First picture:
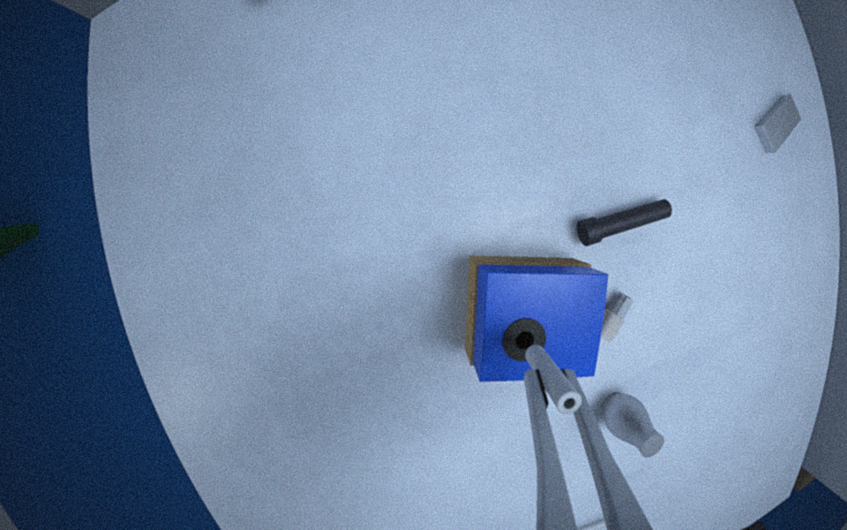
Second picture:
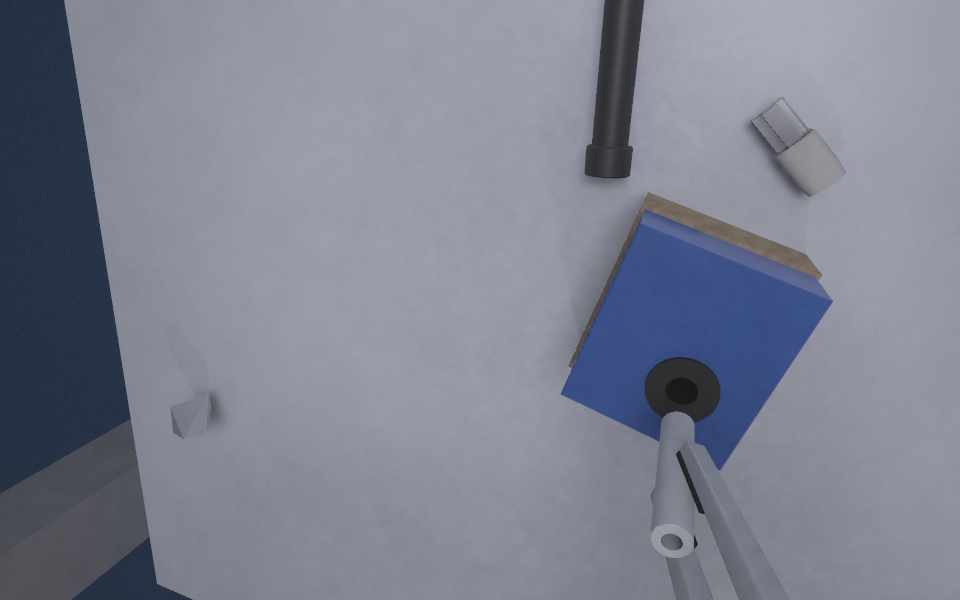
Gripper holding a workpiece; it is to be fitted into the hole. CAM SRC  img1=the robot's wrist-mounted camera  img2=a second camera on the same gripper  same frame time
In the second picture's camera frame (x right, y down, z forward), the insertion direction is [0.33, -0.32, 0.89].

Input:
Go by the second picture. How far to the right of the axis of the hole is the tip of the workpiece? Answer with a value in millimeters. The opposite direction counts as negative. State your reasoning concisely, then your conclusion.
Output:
Leading end at (677, 425), hole at (681, 391)
Gap along the axis ≈ 20.9 mm
Pushed straight in, it lands at (678, 393)
Its miss has a component of 3.0 px left
Scale that way ≈ 3.19 px/mm
Offset = 3.0 / 3.19 = 0.9 mm
=> -0.9

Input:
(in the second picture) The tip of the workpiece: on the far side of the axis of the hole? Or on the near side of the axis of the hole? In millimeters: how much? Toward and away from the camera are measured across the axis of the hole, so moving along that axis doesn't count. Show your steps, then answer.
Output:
The second picture: leading end at (677, 425), hole at (681, 391)
The first picture: leading end at (535, 354), hole at (524, 340)
Let g be the gap along the axis, d the offset away from the second picture's camera, and s the offset to the right in the second picture
s ≈ -1.0 mm
In the second picture it looks 10.1 mm out along the axis: 0.46 g + 0.89 d = 10.1
In the first picture it looks 8.2 mm out along the axis: 0.44 g - 0.26 d + 0.86 s = 8.2
Solving: g = 20.9 mm, d = 0.5 mm
=> Far side, 0.5 mm

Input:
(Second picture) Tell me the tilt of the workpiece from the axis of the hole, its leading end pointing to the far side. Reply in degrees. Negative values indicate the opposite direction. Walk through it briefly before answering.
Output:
If it were straight, the workpiece would be seen about 30° from end-on
It's seen about 32° from end-on
Its rear end leans 32 - 30 = 2° to the far side, so its leading end points to the near side
=> -2

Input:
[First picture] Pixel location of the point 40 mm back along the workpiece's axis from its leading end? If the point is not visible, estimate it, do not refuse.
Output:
(562, 392)

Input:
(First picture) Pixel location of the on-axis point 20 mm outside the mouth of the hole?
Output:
(536, 354)

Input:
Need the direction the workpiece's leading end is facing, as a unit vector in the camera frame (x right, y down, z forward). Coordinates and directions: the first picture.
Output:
[0.01, -0.15, 0.99]

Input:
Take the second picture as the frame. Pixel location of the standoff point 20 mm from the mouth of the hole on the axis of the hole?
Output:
(681, 422)

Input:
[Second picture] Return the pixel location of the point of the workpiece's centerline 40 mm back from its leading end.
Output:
(673, 515)

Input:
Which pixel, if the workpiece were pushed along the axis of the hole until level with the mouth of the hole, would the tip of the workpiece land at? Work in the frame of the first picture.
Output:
(523, 339)
